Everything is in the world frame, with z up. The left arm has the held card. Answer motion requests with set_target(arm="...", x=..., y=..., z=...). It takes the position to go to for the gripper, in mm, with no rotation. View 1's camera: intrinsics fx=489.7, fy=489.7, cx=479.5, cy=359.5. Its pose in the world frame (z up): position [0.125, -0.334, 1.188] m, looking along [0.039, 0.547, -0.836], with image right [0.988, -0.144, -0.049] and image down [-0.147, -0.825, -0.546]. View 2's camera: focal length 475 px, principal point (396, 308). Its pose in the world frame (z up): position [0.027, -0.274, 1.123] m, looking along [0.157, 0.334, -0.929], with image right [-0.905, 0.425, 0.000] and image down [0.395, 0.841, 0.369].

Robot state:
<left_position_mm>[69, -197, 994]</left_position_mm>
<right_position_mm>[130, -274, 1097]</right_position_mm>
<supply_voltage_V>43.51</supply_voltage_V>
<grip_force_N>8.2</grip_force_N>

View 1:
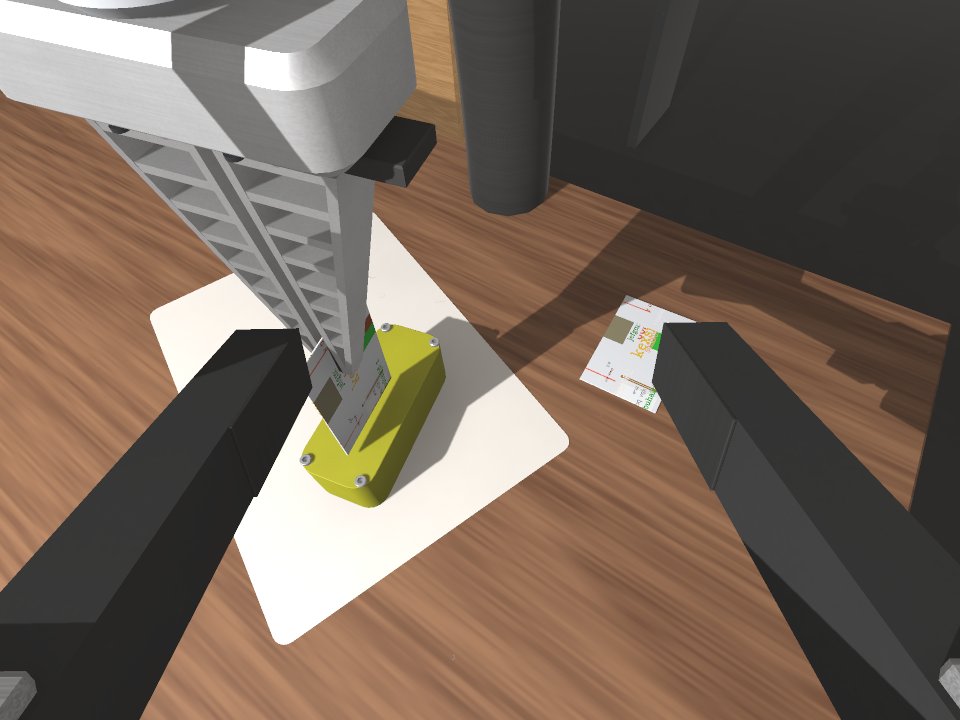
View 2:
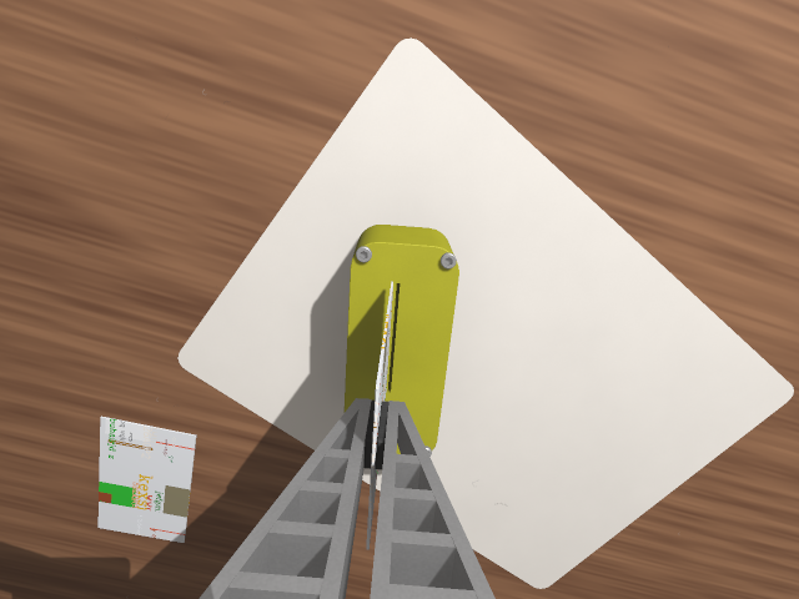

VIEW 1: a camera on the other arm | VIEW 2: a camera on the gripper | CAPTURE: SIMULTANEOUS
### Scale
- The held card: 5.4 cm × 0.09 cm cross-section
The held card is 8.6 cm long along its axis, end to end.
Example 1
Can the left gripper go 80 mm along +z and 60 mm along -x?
set_target(arm="left", x=9, y=-197, z=1074)

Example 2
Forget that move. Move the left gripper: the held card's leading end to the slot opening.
set_target(arm="left", x=68, y=-194, z=989)
